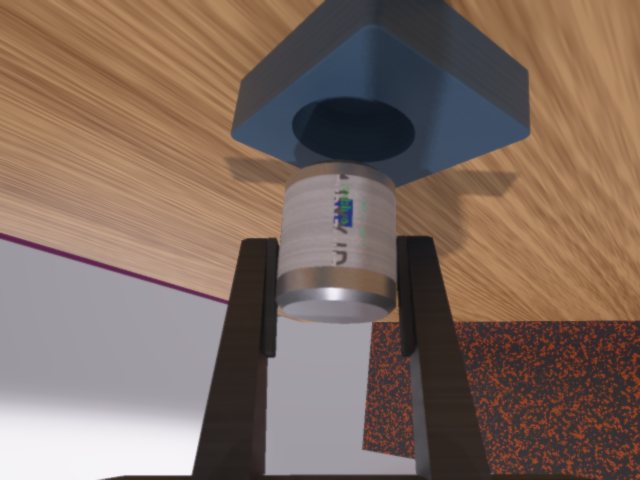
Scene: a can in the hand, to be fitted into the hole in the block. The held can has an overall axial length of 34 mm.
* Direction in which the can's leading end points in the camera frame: [0.05, -0.93, 0.38]
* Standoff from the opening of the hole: 11.6 mm
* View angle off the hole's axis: 59°
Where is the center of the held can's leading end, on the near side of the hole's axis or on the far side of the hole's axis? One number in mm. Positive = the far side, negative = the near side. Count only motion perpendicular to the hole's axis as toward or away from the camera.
6.4
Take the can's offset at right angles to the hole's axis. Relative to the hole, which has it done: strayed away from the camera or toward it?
away
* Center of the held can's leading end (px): (340, 183)
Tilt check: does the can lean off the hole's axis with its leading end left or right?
Left
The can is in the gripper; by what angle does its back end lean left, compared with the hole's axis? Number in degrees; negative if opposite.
-4
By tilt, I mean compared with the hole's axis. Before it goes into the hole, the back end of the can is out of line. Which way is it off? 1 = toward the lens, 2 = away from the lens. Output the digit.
1
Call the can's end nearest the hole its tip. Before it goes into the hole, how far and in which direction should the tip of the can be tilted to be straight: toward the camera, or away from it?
3° toward the camera
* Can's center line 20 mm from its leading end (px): (337, 255)
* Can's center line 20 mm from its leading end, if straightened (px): (332, 256)
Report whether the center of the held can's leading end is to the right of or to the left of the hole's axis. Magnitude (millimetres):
1.8 mm left
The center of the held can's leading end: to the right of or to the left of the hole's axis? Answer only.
Left
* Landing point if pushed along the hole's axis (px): (344, 144)
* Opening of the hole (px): (352, 133)
